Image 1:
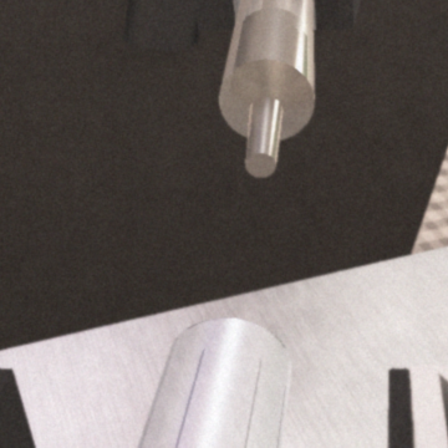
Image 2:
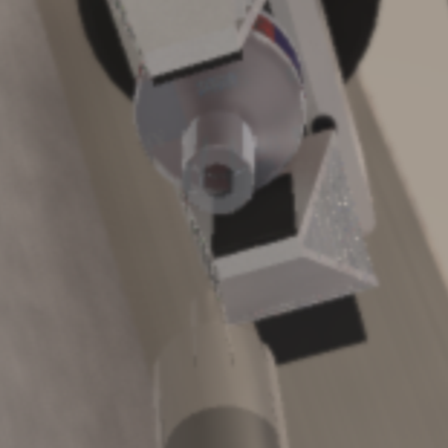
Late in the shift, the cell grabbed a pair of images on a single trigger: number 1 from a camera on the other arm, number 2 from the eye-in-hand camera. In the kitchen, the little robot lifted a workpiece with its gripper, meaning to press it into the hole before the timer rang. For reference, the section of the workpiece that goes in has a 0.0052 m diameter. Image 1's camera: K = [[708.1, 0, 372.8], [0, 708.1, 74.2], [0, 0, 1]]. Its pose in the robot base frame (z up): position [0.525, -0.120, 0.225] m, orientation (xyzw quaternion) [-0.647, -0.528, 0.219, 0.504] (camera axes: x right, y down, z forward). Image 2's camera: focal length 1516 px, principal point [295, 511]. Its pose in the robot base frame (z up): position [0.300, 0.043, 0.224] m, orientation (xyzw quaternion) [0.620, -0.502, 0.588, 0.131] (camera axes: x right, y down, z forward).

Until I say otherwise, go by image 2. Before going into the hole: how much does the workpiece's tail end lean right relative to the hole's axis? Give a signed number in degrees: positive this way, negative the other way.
+4
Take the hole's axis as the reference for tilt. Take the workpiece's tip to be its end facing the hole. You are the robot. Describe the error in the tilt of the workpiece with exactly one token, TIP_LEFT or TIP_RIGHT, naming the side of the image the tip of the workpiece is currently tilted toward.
TIP_LEFT
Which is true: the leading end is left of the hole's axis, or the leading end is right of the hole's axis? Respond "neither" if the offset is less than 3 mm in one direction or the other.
neither
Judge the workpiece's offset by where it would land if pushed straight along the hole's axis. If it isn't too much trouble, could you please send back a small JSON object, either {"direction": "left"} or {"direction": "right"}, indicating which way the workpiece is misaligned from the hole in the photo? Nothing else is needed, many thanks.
{"direction": "left"}
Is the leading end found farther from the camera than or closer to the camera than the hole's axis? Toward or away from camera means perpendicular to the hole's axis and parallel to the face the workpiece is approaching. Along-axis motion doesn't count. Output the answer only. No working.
Farther
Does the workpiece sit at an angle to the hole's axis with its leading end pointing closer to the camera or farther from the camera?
Closer
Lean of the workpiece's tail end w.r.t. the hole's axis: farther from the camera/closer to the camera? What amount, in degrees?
4° farther
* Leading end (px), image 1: [260, 165]
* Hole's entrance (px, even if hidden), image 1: [230, 361]
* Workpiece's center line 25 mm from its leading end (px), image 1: [269, 80]
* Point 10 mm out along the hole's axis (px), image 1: [248, 285]
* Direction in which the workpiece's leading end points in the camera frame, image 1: [0.08, 0.46, -0.88]
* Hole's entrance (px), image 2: [217, 181]
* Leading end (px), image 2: [207, 303]
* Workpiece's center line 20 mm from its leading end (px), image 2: [216, 384]
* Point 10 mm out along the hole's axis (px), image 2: [217, 206]
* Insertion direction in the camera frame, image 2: [-0.03, -0.56, 0.83]
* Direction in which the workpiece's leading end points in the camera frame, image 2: [-0.10, -0.61, 0.79]
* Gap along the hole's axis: 36.0 mm
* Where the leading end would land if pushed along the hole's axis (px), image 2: [211, 199]
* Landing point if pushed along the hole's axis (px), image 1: [204, 376]
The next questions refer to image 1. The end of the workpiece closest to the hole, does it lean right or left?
It leans right.
